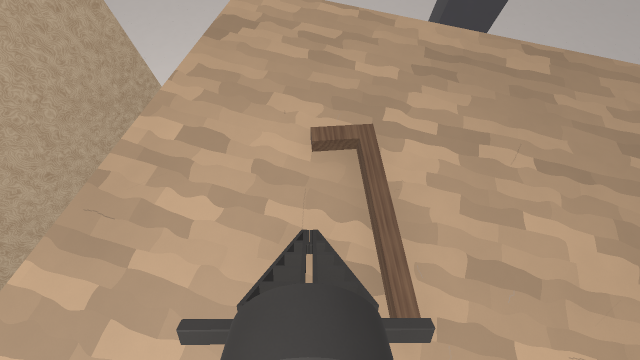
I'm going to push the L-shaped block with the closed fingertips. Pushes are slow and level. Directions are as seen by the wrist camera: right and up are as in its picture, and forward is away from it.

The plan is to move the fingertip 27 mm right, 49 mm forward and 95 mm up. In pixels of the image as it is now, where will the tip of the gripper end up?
(341, 119)

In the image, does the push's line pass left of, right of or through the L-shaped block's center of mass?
Left of it

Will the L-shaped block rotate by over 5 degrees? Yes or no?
Yes

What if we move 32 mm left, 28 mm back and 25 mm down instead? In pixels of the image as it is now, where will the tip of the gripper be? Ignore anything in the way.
(255, 284)

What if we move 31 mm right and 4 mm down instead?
(352, 239)
